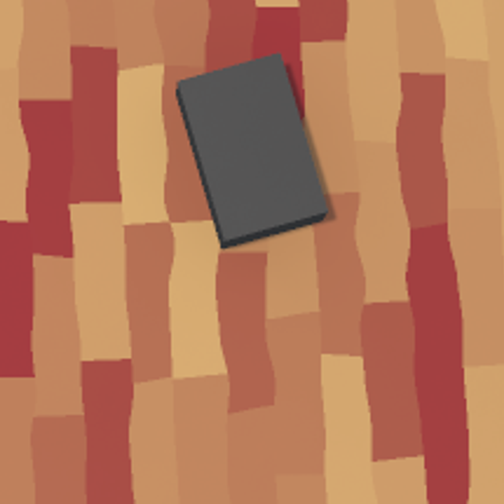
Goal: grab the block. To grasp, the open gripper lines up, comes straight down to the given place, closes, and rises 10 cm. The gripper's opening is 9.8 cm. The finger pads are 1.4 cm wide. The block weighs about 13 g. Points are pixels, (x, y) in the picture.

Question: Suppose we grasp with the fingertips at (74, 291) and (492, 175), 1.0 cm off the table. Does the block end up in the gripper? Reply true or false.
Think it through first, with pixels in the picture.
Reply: Way in: clear.
The fingers overlap it by 0.5 cm from their tips.
Width at the pads: 2.4 cm
Once gripped, the pads press on it head-on.
Weight: about 13 g
Center of mass: (250, 152), 1.7 cm horizontally from the middle of where it's gripped
The pads can hold that.
Answer: true
